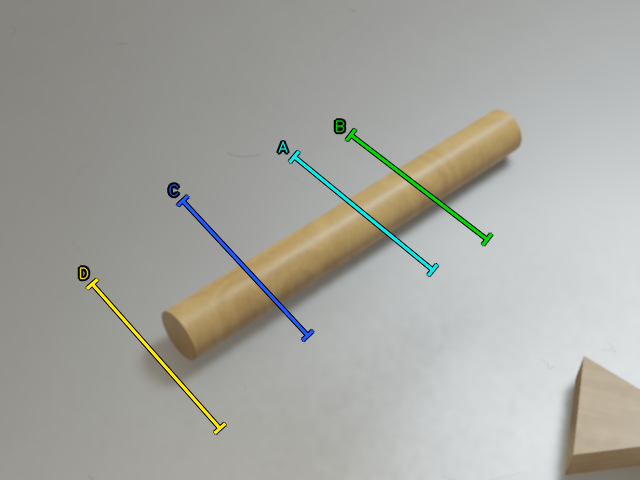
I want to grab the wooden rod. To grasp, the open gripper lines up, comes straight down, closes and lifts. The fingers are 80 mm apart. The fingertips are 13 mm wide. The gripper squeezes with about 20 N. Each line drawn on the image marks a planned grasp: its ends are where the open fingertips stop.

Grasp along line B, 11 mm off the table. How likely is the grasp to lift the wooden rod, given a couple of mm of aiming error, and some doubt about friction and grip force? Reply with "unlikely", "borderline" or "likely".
likely
